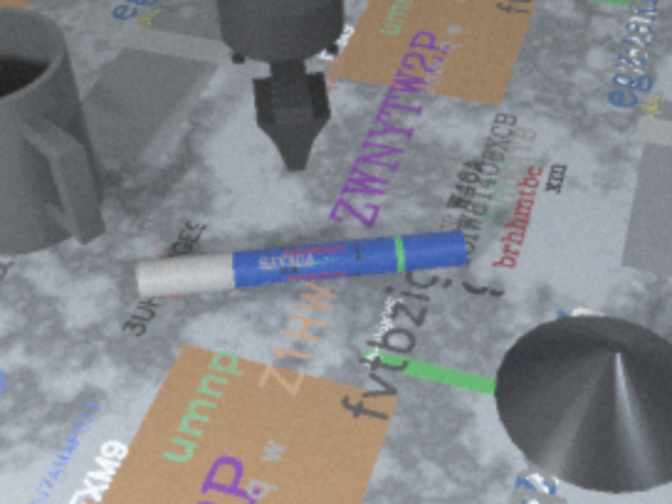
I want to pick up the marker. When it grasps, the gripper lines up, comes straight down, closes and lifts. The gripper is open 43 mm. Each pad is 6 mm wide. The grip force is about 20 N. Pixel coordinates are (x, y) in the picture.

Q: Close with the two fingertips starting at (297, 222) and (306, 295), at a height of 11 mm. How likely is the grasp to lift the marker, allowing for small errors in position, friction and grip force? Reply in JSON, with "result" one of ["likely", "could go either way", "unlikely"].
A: {"result": "could go either way"}
